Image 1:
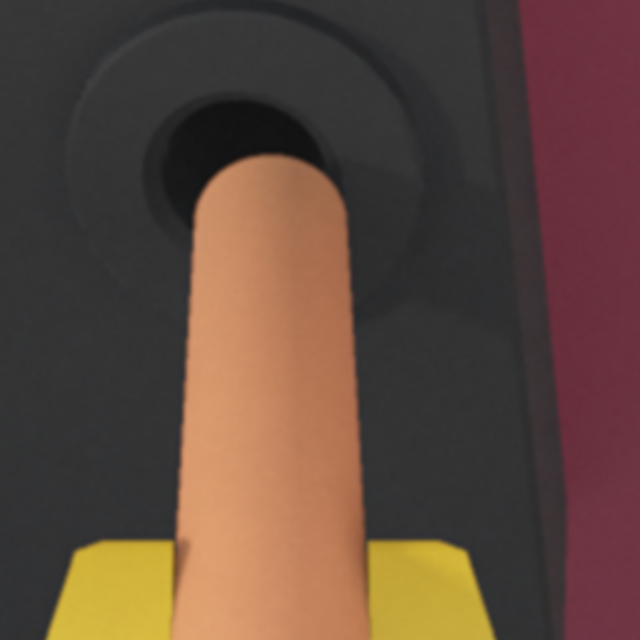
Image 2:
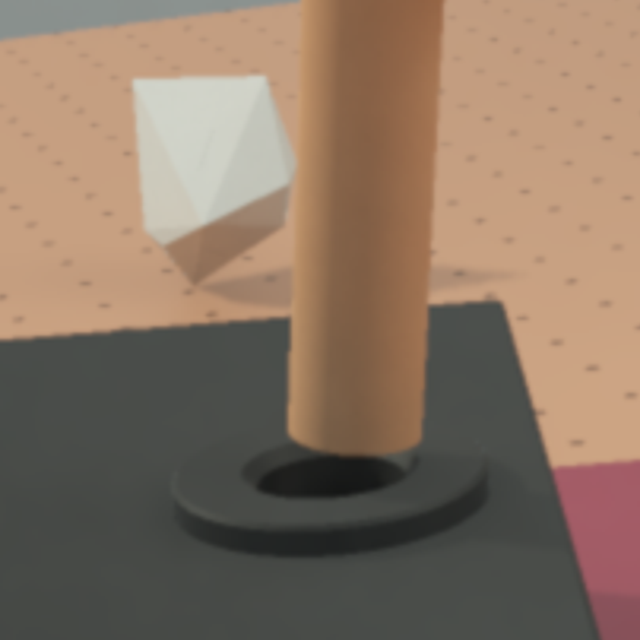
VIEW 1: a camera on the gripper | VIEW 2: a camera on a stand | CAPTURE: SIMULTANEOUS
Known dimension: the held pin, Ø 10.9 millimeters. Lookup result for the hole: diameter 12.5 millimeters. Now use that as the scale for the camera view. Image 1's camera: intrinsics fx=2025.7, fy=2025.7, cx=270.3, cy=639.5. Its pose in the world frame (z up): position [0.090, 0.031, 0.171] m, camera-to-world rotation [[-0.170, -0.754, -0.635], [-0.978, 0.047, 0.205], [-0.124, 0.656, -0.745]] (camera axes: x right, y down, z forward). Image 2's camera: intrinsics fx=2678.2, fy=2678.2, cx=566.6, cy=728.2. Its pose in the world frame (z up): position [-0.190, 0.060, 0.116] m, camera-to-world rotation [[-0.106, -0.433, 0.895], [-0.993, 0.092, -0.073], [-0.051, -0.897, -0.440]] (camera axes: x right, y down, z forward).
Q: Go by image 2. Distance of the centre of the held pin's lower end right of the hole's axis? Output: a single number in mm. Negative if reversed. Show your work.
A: Tip at x=355, y=432, hole at x=330, y=466
Gap along the axis ≈ 3.4 mm
Pushed straight in, it lands at x=358, y=471
Its miss has a component of 27.9 px right
Scale that way ≈ 12.07 px/mm
Offset = 27.9 / 12.07 = 2.3 mm
So: 2.3

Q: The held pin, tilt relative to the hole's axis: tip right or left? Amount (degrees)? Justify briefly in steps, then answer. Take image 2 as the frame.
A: Tip at x=355, y=432
30 mm back along its center line: x=370, y=65
If it were straight, that would be at x=321, y=65
The difference has a component of 48.4 px right
At about 12.94 px/mm, that's 48.4 / 12.94 = 3.7 mm
Its rear end leans asin(3.7 / 30) = 7° that way, so its tip points left
So: left, 7 degrees

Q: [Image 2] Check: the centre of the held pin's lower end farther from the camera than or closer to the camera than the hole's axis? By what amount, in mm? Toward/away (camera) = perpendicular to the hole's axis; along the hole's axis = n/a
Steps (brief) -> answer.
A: Image 2: tip at x=355, y=432, hole at x=330, y=466
Image 1: tip at x=270, y=225, hole at x=242, y=185
Let g be the gap along the axis, d the offset away from image 2's camera, and s the offset to the right in image 2
s ≈ 2.3 mm
In image 2 it looks 2.7 mm out along the axis: 0.94 g + 0.34 d = 2.7
In image 1 it looks 2.1 mm out along the axis: 0.5 g - 0.79 d - 0.36 s = 2.1
Solving: g = 3.4 mm, d = -1.5 mm
So: closer, 1.5 mm
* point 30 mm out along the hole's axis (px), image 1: x=177, y=420
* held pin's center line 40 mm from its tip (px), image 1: x=270, y=569
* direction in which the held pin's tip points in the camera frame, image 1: [0.00, -0.65, 0.76]
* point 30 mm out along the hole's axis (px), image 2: x=295, y=107
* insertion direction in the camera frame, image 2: [0.05, 0.90, 0.44]
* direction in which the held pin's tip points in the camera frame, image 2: [-0.07, 0.90, 0.43]
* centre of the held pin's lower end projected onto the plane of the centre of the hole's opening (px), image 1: x=276, y=201

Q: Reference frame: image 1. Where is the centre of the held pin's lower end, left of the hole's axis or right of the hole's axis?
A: right

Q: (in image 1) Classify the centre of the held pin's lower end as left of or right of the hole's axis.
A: right

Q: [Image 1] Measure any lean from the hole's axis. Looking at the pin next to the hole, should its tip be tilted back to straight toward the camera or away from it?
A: Its tip should be tilted back toward the camera.

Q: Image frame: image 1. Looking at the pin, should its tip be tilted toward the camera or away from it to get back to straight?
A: toward
